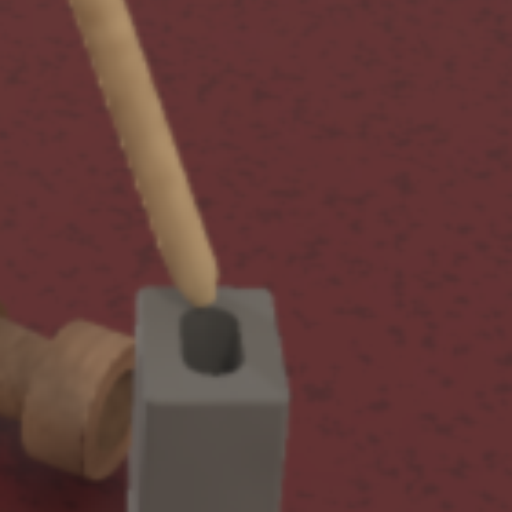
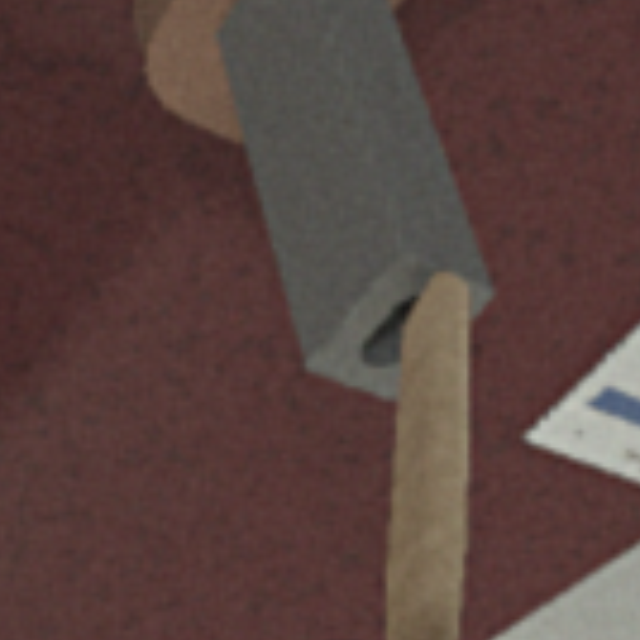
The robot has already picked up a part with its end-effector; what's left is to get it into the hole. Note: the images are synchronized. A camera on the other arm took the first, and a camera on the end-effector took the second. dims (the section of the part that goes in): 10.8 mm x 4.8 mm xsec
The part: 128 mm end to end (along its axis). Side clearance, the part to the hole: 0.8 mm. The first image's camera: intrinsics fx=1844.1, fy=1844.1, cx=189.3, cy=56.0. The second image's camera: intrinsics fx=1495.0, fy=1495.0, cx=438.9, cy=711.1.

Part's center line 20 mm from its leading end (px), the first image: (144, 135)
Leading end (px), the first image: (199, 290)
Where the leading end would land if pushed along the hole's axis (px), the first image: (198, 299)
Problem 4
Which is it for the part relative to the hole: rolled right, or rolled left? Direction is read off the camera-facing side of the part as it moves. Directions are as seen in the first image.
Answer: Right
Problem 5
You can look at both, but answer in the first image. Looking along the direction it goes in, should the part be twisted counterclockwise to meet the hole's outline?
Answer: No.
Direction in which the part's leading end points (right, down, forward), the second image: [0.02, -0.75, 0.66]
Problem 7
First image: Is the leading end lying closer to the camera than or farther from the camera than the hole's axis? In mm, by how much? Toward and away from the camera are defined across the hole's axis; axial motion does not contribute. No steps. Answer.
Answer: 7.5 mm farther
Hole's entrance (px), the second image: (400, 332)
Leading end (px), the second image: (436, 294)
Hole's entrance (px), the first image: (210, 340)
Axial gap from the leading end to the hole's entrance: 1.2 mm
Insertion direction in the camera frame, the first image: [-0.05, 0.90, 0.44]
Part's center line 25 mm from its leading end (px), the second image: (431, 429)
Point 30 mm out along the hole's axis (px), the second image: (463, 530)
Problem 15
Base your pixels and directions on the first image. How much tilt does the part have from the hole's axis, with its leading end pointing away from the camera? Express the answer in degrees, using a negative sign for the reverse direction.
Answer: 2.3
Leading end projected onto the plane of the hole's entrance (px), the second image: (434, 287)
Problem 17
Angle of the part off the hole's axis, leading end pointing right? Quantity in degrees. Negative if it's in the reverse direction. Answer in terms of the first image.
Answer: 19.3
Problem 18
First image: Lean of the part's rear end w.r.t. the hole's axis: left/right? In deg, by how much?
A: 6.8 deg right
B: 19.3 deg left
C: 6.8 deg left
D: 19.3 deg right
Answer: B
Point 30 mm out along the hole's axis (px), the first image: (228, 84)
